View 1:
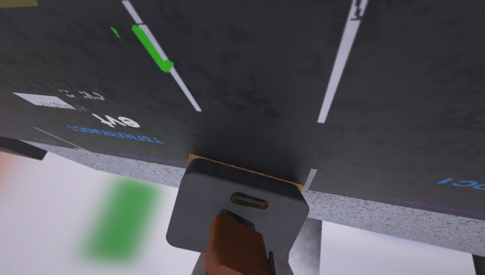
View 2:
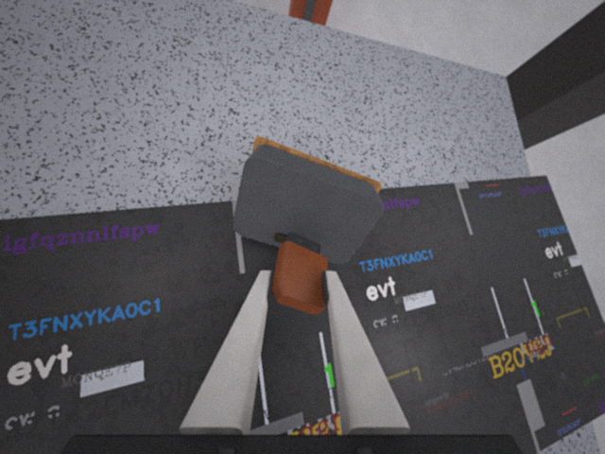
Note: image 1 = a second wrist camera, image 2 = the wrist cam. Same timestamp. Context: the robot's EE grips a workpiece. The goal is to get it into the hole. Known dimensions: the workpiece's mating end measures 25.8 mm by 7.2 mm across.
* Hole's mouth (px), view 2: (291, 241)
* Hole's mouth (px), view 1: (250, 201)
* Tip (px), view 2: (304, 241)
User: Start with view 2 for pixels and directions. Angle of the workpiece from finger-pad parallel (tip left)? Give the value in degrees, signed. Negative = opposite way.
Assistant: -3
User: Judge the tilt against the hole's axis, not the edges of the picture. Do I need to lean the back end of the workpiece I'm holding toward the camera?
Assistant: Yes.
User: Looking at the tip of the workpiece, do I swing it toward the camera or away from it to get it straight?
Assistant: Away
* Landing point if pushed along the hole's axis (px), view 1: (236, 211)
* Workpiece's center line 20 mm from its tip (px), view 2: (302, 265)
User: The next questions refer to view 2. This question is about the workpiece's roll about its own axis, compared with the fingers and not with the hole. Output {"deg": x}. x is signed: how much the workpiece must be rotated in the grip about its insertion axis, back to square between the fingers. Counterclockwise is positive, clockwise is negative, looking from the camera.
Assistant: {"deg": 30}
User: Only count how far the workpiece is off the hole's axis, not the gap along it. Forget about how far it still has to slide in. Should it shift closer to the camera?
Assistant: No
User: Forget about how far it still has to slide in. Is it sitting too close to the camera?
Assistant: Yes
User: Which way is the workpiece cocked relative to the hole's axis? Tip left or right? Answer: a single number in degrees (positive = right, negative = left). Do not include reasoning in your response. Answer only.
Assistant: -1
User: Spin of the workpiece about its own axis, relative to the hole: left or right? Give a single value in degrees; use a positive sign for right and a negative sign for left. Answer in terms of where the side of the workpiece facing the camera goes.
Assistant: 12
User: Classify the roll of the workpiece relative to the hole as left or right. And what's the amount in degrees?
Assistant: 12 deg right
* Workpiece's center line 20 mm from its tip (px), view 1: (237, 241)
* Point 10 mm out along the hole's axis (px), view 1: (252, 210)
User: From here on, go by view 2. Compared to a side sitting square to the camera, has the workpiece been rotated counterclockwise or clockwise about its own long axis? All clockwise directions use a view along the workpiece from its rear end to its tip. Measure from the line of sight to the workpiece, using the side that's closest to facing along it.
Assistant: Clockwise
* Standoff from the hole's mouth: 8.7 mm
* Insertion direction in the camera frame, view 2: [0.05, -0.59, 0.80]
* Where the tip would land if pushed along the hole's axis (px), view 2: (304, 233)
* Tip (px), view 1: (236, 220)
